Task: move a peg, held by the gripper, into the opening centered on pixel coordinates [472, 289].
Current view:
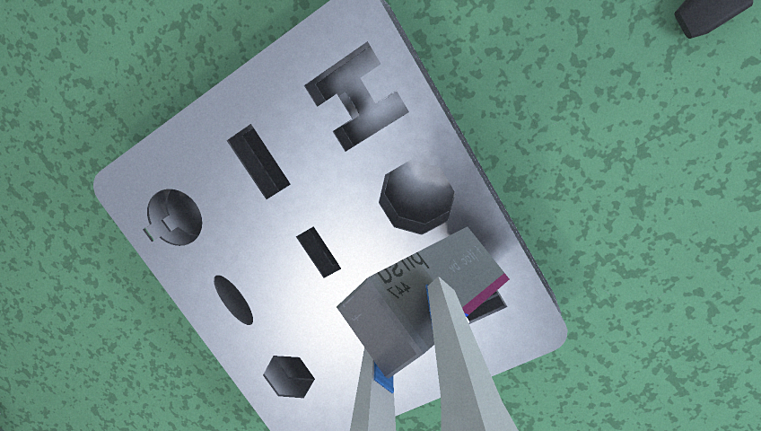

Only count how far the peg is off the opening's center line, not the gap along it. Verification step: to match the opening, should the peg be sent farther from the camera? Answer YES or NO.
YES

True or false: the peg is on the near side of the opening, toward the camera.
True

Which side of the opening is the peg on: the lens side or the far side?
the lens side

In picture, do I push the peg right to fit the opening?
No

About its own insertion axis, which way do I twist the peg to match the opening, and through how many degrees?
Clockwise, through 14 degrees.

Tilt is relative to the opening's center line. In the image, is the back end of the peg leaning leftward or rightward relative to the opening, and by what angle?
Leftward, 24°

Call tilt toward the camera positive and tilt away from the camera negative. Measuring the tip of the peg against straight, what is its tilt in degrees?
-5°
